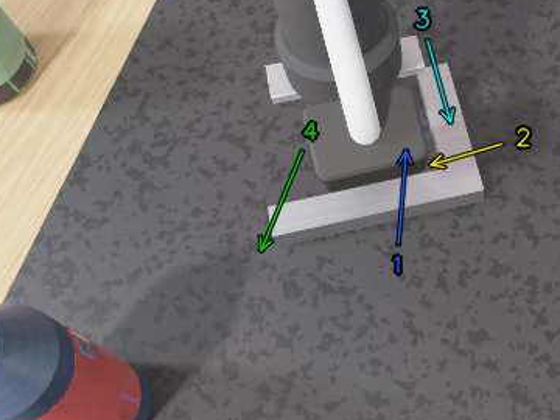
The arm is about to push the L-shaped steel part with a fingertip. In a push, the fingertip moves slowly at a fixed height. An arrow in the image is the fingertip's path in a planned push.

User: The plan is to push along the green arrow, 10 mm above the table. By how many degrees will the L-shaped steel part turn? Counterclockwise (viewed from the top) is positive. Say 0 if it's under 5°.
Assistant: 8
